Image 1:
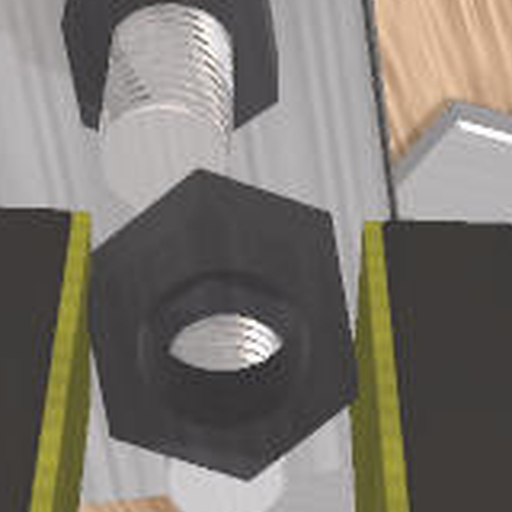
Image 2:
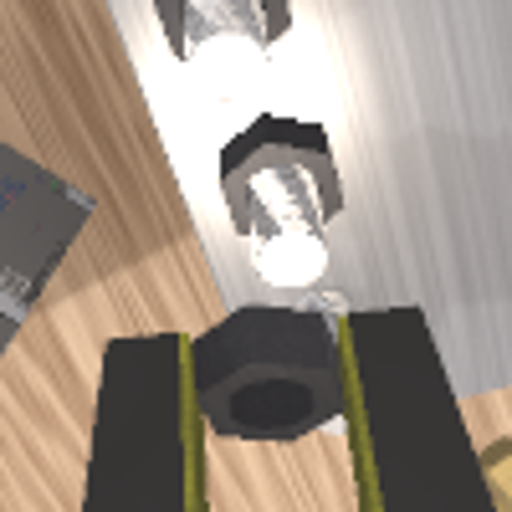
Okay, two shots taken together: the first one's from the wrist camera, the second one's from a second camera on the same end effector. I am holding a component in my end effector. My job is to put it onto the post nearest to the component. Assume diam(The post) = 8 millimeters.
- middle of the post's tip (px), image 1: [163, 162]
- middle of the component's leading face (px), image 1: [222, 295]
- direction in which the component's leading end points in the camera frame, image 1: [-0.04, -0.25, 0.97]
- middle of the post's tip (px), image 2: [292, 260]
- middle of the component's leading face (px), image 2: [266, 345]
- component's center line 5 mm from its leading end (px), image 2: [270, 388]
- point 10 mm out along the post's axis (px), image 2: [301, 322]
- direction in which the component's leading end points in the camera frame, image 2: [-0.07, -0.82, 0.57]
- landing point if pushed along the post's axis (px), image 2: [257, 262]
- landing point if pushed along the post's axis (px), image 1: [225, 166]
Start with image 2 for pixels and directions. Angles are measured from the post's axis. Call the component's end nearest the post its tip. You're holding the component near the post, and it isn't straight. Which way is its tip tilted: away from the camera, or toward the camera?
toward
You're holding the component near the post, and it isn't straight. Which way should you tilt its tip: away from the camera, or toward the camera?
away
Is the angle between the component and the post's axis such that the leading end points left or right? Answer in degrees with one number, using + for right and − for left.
+1
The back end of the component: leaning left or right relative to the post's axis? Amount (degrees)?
left, 1 deg
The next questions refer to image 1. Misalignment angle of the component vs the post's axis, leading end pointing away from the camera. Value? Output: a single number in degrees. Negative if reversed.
+12
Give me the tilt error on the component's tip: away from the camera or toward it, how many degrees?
Away from the camera, 12°
